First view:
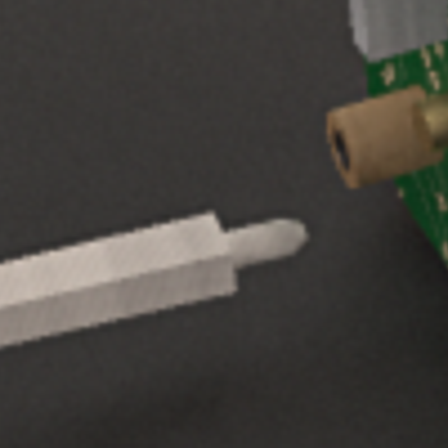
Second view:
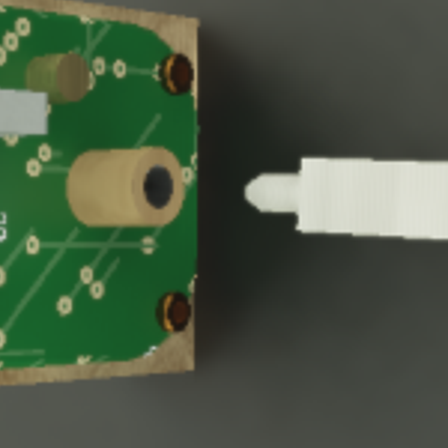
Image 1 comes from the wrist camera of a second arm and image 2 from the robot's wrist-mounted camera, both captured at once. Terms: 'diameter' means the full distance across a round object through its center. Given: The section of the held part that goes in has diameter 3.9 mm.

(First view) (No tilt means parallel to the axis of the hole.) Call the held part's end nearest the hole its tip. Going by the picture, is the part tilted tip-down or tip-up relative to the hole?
tip-down
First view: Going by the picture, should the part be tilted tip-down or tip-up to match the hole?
tip-up
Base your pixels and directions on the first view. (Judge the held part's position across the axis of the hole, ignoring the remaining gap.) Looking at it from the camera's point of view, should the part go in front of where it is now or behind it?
front
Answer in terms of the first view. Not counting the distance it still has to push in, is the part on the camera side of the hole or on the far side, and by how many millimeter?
On the far side, 5.8 mm.
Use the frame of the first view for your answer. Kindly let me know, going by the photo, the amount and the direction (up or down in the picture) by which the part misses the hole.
Down, 7.0 mm
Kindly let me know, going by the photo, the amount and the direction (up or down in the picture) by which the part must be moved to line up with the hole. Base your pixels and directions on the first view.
Up, 7.0 mm
